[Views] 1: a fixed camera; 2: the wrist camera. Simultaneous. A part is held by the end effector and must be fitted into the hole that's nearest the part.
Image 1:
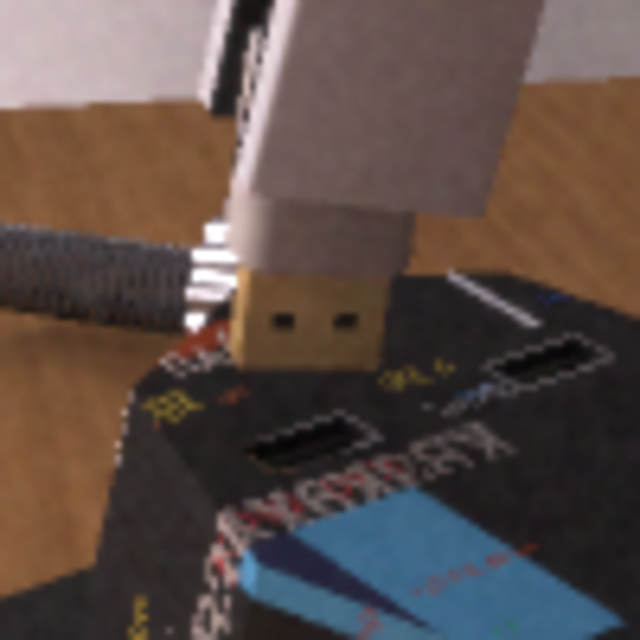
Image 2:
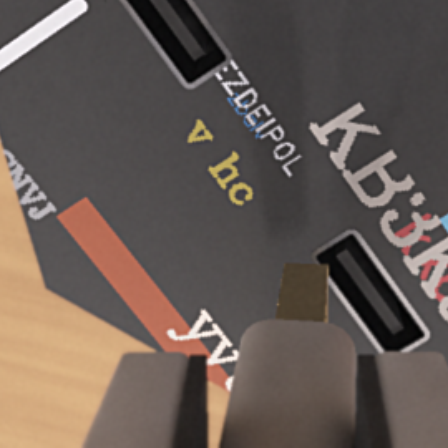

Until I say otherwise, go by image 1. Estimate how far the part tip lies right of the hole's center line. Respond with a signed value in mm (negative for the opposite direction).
-2.5

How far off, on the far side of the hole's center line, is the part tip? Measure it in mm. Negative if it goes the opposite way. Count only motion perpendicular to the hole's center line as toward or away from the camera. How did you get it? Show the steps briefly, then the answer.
Image 1: tip at (302, 361), hole at (309, 443)
Image 2: tip at (305, 324), hole at (371, 296)
Let g be the gap along the axis, d the offset away from image 1's camera, and s the offset to the right in image 1
s ≈ -2.5 mm
In image 1 it looks 7.7 mm out along the axis: 0.88 g + 0.47 d = 7.7
In image 2 it looks -7.1 mm across the axis (right is positive): -0.85 d + 0.52 s = -7.1
Solving: g = 5.1 mm, d = 6.8 mm
So: 6.8

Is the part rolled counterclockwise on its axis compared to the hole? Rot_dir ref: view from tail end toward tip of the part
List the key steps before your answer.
Across its tip, its midline runs from (232, 360) to (372, 363)
Matched to the hole, that would run from (253, 377) to (350, 346)
So it's rolled about 34° clockwise
So: No

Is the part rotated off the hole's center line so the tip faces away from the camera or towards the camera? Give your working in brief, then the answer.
Tip at (302, 361)
10 mm back along its center line: (314, 268)
If it were straight, that would be at (323, 273)
The difference has a component of 3.2 px away from the camera
At about 4.35 px/mm, that's 3.2 / 4.35 = 0.7 mm
Its tail end leans asin(0.7 / 10) = 4° that way, so its tip points towards the camera
So: Towards
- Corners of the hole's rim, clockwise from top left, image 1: (240, 448), (342, 414), (377, 437), (275, 472)
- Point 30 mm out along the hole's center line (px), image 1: (374, 170)
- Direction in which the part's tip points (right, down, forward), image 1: [-0.11, 0.93, 0.34]
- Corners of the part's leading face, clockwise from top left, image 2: (284, 261), (328, 263), (326, 384), (284, 381)
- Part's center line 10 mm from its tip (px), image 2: (298, 393)
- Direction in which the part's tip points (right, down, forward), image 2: [0.09, -0.29, 0.95]
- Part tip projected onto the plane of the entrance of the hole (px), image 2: (304, 297)
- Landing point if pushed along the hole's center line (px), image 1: (292, 406)

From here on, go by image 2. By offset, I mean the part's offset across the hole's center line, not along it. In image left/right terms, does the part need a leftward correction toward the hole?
No

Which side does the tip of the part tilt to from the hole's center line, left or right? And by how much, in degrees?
6° right

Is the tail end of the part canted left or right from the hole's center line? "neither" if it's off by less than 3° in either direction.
Left
